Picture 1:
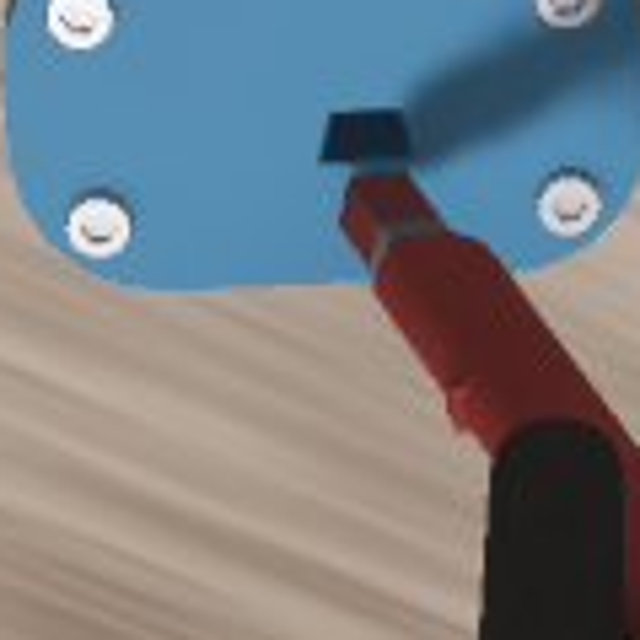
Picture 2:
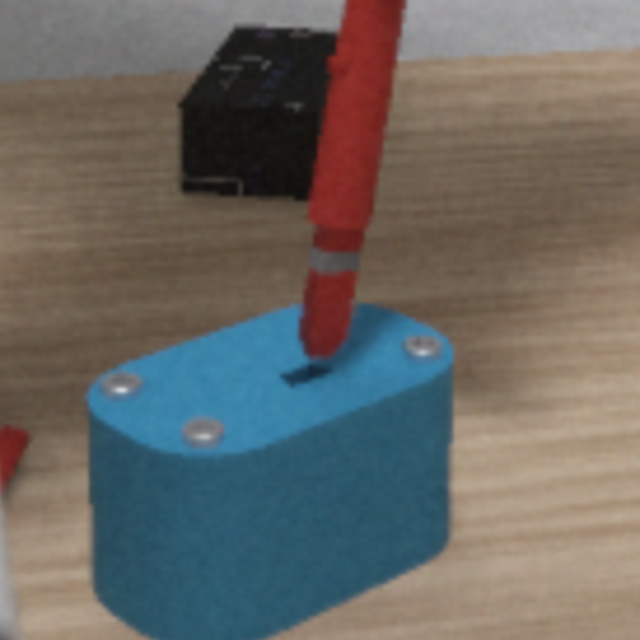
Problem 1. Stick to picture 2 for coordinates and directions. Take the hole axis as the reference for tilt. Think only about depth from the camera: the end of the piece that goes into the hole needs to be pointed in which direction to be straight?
Away from the camera
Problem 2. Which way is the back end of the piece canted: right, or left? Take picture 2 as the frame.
It's canted right.
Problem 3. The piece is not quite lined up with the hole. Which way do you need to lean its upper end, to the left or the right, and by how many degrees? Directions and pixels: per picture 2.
To the left, 9°
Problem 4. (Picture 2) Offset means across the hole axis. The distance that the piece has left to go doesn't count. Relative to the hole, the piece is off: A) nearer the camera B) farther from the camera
A
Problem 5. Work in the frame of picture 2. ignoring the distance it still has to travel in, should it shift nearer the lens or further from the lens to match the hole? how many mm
further from the lens, 1.7 mm
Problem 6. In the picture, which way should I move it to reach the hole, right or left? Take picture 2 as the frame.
left
